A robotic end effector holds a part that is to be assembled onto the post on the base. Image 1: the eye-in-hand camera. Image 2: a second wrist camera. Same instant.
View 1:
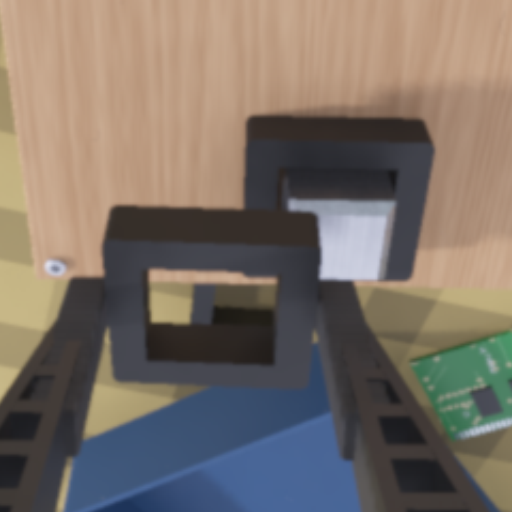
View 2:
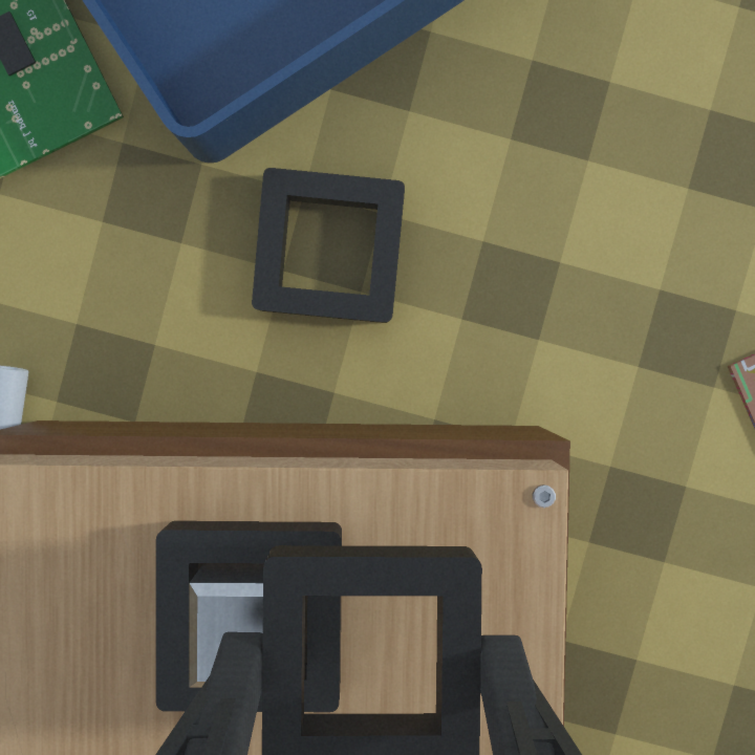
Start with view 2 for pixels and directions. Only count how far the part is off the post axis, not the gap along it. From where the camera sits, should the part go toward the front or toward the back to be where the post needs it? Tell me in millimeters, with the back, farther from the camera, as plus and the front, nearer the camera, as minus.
+6 mm
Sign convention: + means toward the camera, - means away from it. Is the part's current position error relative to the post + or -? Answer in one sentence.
The error is +.
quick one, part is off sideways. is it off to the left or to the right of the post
to the right
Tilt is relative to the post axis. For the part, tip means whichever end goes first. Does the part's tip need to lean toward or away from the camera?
It needs to lean toward the camera.
